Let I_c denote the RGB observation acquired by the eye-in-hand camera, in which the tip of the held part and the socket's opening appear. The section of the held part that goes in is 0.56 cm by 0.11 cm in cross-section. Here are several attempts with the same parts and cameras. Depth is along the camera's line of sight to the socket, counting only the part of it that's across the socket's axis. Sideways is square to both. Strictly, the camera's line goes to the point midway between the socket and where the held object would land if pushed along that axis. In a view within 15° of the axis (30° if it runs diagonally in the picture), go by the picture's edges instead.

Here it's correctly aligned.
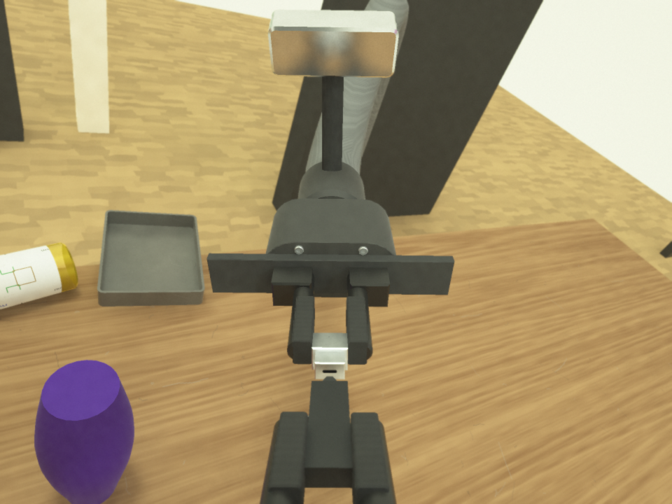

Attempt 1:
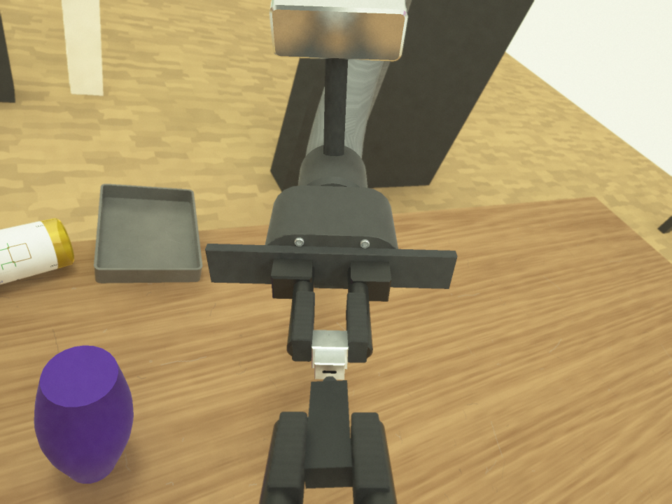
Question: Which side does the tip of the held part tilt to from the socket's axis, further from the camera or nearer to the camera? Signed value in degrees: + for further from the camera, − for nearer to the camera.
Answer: 4.2
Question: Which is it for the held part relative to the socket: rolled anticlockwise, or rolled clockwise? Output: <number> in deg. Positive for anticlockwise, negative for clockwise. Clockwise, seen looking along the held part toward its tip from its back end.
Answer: 4.3
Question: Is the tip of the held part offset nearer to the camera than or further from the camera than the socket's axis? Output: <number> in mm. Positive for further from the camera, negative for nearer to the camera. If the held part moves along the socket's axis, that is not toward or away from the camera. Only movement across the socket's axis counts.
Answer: 0
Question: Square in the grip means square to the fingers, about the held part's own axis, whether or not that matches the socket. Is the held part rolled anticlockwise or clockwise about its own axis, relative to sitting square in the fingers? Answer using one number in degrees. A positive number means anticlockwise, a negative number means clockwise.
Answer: 3.2
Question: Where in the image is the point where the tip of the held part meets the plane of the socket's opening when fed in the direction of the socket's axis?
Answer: [329, 372]
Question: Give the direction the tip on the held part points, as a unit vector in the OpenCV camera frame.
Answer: [0.00, -0.30, 0.95]

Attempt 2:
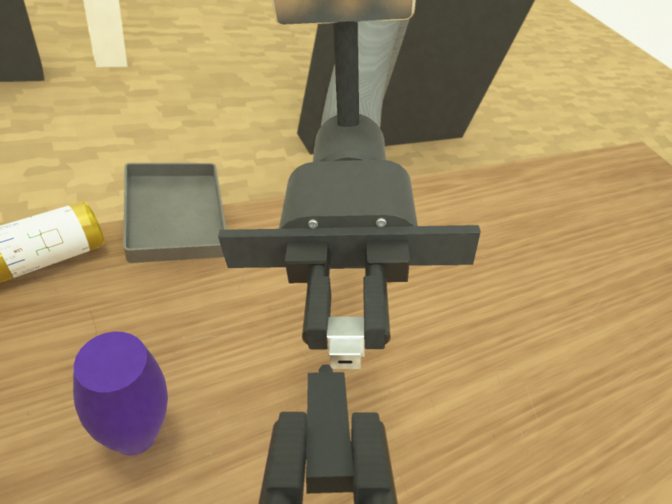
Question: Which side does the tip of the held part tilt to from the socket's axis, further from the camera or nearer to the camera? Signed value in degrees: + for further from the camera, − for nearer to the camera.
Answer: 0.3
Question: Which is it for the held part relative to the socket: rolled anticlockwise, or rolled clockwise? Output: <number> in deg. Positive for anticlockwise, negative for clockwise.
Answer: -2.9
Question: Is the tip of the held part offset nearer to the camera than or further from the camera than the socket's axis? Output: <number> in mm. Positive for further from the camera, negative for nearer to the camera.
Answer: 1
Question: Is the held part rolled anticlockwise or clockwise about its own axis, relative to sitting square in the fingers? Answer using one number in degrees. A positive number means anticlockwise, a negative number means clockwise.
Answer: 0.2
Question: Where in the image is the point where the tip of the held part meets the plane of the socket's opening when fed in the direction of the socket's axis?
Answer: [325, 362]
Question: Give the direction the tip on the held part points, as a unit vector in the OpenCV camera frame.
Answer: [-0.04, -0.45, 0.89]

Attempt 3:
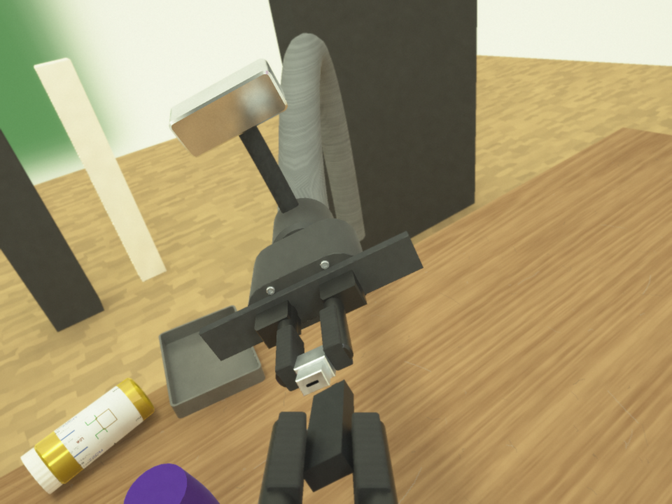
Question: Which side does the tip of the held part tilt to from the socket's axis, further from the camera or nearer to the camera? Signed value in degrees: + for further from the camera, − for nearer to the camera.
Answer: 0.2
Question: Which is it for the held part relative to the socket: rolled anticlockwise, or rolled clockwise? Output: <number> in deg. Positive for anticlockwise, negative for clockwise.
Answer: 4.6
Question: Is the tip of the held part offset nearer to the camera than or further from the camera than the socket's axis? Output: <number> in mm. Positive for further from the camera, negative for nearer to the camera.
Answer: -5
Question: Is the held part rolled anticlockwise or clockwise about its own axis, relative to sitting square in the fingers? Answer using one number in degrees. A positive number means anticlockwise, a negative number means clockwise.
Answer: 31.7
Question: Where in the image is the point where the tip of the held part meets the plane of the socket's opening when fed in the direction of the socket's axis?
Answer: [335, 375]
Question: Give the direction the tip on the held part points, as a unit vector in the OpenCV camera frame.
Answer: [0.04, -0.21, 0.98]

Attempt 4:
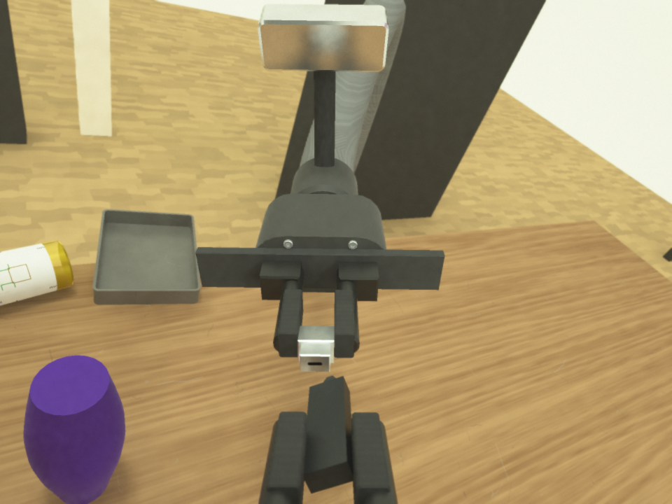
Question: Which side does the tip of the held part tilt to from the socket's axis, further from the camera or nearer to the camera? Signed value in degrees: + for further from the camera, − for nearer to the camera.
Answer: -0.5
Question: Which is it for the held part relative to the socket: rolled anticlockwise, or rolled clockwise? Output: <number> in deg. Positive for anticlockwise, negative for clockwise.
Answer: 21.2
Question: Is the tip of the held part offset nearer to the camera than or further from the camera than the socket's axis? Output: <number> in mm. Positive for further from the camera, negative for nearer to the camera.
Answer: 4
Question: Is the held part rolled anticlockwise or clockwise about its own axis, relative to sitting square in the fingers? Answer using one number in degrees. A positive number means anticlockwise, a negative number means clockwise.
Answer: 21.2
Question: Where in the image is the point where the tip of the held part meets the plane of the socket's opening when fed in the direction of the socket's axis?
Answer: [329, 372]
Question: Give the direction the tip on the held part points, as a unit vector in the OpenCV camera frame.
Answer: [0.00, -0.30, 0.95]

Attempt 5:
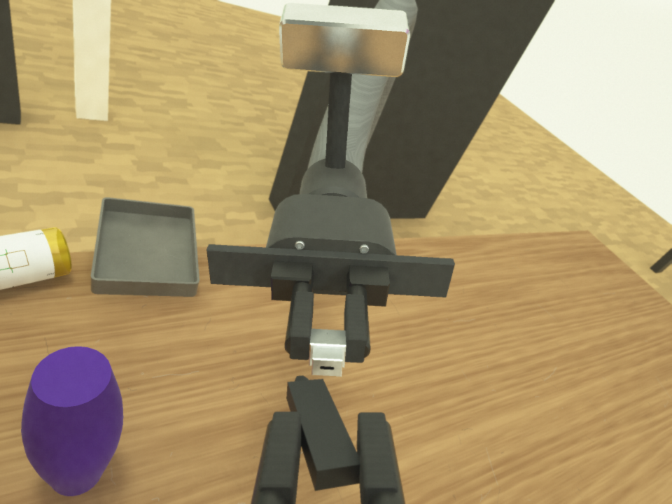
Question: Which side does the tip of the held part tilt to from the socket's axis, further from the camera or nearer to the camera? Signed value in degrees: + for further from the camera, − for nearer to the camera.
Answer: -0.8
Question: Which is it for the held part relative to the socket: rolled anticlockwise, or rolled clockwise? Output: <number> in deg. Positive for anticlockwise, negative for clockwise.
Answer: -1.6
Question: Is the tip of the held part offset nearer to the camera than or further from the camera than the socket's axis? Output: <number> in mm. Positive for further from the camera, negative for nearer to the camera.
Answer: 2
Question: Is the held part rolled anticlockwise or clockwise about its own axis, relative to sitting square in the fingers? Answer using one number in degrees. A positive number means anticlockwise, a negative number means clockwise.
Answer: -4.8
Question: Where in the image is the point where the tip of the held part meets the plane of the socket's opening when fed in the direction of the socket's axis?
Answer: [300, 369]
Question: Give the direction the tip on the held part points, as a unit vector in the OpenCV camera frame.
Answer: [-0.28, -0.32, 0.90]

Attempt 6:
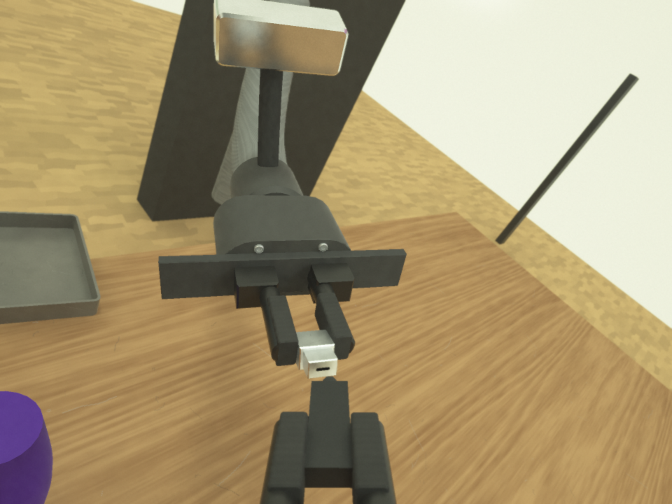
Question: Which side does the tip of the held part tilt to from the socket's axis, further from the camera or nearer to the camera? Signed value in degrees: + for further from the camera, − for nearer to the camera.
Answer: 7.6
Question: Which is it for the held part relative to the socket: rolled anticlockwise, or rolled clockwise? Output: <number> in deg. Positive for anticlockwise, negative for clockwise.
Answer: 2.7
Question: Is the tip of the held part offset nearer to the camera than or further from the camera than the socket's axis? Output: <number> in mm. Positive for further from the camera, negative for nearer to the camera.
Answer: 1
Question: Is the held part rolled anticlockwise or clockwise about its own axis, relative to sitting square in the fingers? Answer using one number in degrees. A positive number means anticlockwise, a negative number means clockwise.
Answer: 0.0
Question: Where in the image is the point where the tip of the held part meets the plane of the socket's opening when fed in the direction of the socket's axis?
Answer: [326, 370]
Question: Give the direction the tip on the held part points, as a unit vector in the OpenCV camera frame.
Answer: [0.00, -0.30, 0.95]

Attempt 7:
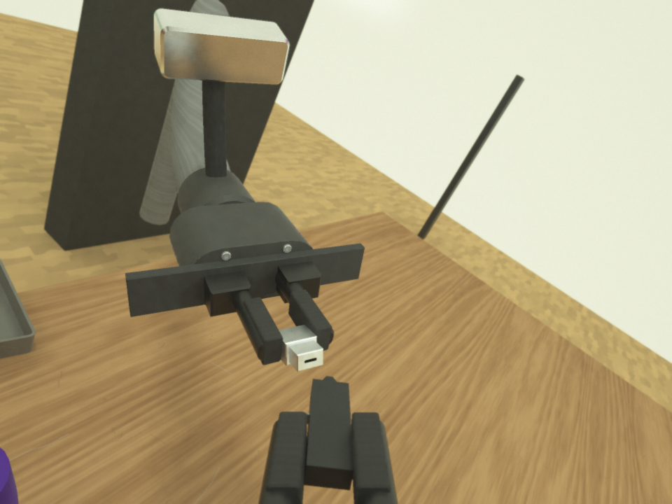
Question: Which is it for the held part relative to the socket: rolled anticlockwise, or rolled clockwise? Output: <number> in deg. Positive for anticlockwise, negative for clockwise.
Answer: -7.6
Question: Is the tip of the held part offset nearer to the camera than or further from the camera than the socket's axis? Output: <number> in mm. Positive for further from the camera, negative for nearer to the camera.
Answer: 1
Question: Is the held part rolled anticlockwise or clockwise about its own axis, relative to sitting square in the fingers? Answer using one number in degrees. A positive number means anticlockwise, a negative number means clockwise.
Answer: -7.6
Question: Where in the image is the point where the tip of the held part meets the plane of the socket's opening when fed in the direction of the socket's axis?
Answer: [313, 360]
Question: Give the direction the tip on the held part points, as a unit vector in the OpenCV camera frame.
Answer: [0.00, -0.30, 0.95]
